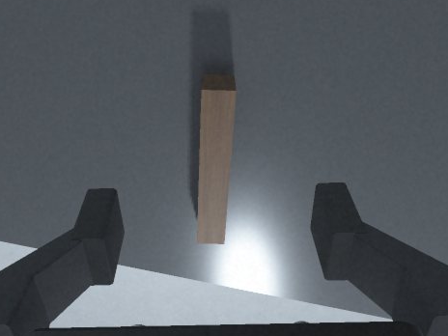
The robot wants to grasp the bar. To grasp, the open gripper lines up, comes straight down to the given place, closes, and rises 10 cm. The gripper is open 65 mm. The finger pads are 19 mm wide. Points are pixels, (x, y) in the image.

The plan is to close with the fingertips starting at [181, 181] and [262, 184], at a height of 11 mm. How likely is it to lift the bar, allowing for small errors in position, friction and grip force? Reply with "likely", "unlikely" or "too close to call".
likely
